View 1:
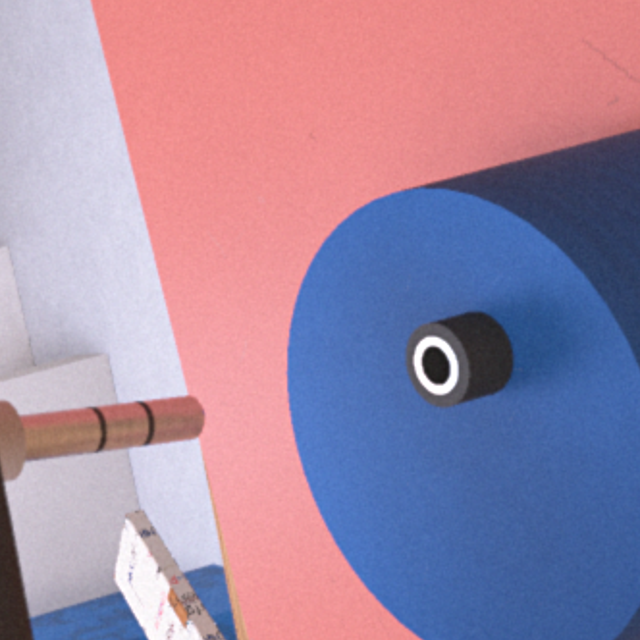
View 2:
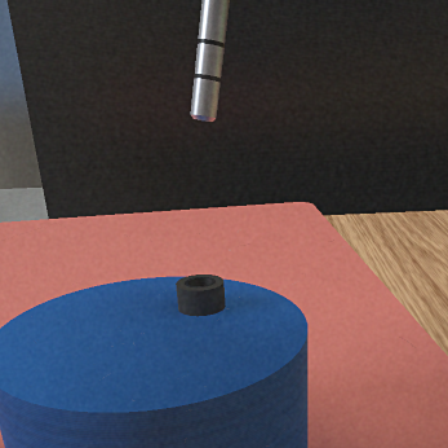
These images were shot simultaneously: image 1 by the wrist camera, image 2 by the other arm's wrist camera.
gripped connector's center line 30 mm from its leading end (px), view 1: (6, 440)
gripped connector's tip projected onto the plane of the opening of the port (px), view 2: (214, 278)
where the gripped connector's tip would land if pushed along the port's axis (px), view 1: (451, 345)
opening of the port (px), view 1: (435, 365)
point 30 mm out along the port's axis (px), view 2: (190, 167)
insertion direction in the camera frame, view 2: [0.04, 0.88, 0.47]
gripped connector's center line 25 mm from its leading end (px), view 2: (215, 6)
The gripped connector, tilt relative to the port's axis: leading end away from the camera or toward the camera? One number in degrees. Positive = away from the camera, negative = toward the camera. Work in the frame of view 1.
12
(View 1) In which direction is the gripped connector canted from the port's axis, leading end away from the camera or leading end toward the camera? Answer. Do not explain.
away
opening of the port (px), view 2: (199, 282)
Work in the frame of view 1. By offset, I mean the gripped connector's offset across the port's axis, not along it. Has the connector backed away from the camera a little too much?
No
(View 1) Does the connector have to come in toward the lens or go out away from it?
out
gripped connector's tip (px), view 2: (202, 120)
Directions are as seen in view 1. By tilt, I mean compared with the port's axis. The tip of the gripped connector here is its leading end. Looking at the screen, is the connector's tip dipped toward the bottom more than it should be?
Yes
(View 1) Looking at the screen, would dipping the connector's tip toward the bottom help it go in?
No
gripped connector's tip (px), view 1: (195, 416)
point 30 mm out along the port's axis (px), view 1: (252, 416)
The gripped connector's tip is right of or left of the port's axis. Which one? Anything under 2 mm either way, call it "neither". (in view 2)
right
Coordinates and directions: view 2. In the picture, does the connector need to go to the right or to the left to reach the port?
It needs to go to the left.
